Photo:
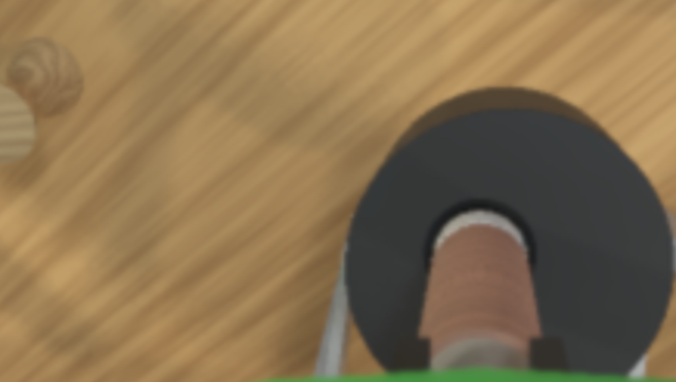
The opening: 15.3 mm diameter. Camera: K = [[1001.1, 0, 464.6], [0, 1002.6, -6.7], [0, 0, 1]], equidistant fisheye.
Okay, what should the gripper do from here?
It's lined up and straight, so push it straight in.
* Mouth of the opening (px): (480, 253)
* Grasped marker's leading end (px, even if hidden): (480, 254)
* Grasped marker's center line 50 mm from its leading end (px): (480, 360)
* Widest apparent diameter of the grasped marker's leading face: 78 px
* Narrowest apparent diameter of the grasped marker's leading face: 74 px
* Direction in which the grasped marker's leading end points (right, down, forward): [0.01, 0.01, 1.00]
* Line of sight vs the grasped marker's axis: 14 degrees

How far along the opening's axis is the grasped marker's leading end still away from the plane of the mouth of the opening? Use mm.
Hard to tell from nearly end-on: probably 0 to 9 mm. A look from the side would help.
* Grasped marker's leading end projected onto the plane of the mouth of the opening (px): (480, 253)
